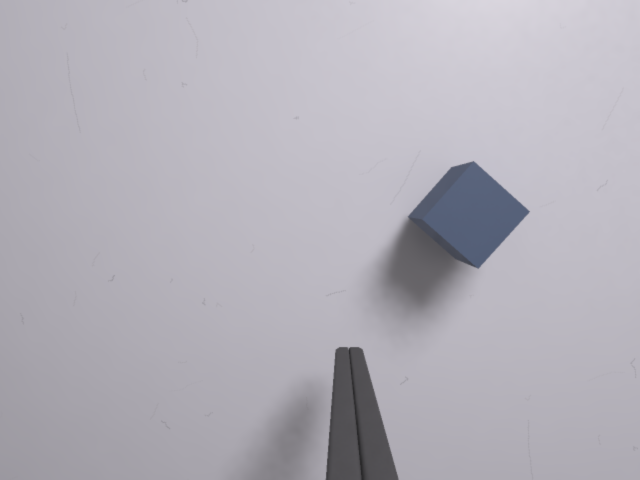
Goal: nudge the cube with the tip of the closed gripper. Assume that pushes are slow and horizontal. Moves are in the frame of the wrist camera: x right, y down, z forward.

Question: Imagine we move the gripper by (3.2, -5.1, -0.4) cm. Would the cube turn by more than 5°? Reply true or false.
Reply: true
